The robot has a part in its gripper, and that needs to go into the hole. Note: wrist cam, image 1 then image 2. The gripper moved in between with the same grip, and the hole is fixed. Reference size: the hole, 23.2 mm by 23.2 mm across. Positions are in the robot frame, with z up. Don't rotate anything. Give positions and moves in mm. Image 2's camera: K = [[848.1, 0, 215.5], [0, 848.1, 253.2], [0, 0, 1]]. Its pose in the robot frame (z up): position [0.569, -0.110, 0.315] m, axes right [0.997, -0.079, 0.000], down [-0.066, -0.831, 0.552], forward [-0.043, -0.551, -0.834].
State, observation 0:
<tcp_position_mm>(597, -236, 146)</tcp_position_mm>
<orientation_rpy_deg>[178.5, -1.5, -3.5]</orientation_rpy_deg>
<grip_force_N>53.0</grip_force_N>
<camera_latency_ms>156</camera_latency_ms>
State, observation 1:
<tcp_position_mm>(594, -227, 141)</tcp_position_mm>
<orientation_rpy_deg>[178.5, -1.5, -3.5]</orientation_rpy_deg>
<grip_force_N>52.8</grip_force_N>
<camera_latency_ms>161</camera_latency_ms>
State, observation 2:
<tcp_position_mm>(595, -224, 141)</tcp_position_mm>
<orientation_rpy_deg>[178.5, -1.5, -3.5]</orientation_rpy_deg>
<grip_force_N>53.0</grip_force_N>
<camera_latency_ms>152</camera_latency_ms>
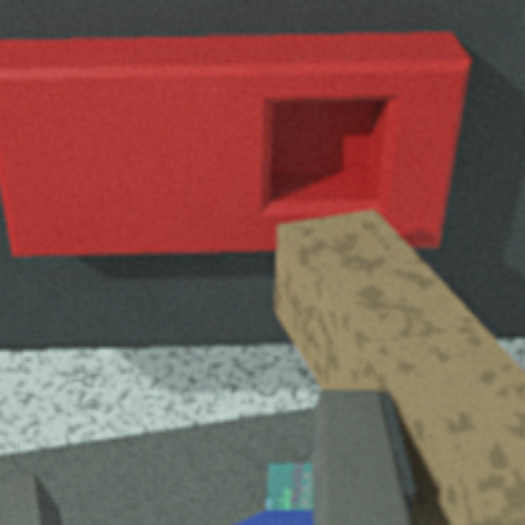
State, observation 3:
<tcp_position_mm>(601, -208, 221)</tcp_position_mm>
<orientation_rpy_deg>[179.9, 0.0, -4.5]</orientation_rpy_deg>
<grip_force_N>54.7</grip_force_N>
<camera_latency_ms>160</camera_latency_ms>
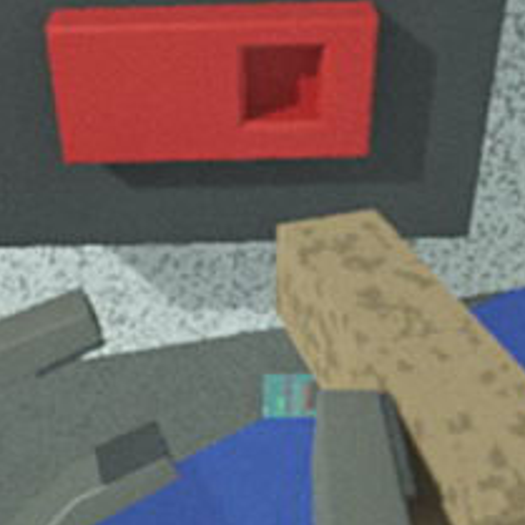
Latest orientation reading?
[179.9, 0.0, -4.5]

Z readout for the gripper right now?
221

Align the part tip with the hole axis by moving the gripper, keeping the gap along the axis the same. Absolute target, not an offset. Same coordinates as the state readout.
(599, -209, 221)

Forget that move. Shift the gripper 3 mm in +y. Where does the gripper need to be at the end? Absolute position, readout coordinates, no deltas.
(601, -205, 221)
